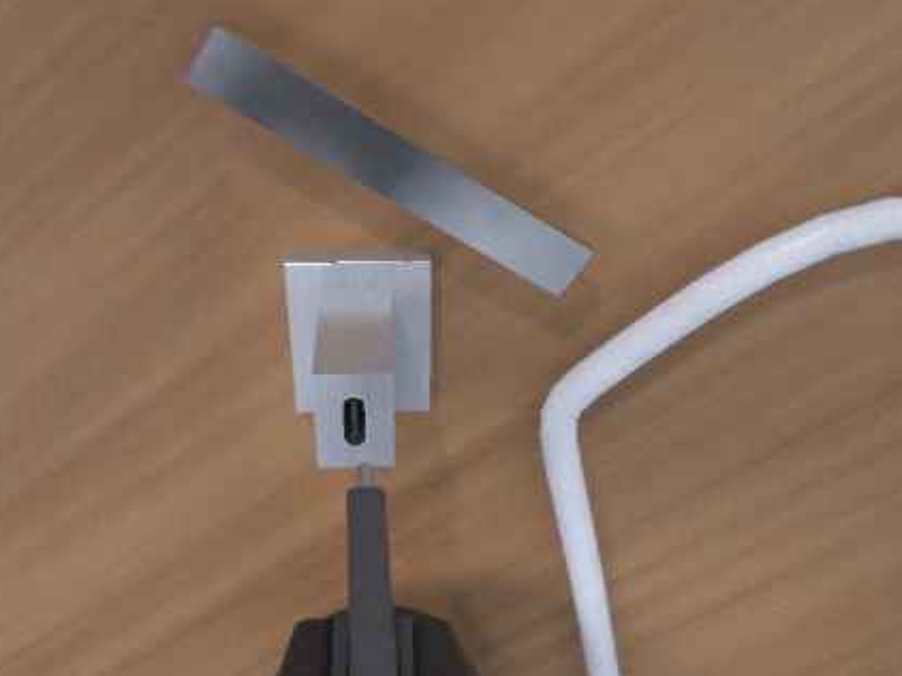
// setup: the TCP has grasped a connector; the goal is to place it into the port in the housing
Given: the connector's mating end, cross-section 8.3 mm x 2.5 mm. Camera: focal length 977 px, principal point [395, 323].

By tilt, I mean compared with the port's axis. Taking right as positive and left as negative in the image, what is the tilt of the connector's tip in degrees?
-3°
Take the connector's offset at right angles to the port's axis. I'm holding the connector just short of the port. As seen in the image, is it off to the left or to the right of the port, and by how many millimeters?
To the right, 1.8 mm
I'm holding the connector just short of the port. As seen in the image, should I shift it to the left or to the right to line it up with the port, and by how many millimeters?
To the left, 1.8 mm
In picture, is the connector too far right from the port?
Yes
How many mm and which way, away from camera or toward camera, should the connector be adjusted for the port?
2.4 mm toward the camera.
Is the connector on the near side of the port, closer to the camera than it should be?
No
